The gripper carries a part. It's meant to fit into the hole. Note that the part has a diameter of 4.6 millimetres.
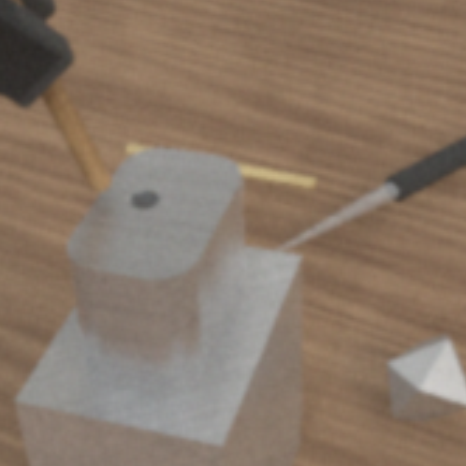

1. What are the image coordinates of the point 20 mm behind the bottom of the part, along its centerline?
[57, 99]

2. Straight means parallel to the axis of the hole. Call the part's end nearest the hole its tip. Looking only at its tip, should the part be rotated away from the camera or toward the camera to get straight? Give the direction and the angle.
Away from the camera, 8°

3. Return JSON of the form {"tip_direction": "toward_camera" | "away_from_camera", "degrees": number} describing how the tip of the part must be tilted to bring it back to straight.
{"tip_direction": "away_from_camera", "degrees": 8}

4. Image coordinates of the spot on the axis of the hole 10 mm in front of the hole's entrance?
[139, 154]

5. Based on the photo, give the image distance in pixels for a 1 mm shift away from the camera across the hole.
3.1

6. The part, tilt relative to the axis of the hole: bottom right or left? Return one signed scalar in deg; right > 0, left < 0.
19

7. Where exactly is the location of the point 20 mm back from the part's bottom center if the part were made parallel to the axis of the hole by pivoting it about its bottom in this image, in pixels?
[92, 97]

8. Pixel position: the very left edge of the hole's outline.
[129, 201]

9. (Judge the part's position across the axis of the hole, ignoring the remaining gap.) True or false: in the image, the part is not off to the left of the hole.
False

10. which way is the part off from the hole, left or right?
left

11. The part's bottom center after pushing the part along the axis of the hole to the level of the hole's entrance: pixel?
[105, 195]

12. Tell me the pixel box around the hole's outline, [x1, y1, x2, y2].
[129, 190, 160, 208]

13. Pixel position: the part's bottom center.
[104, 189]
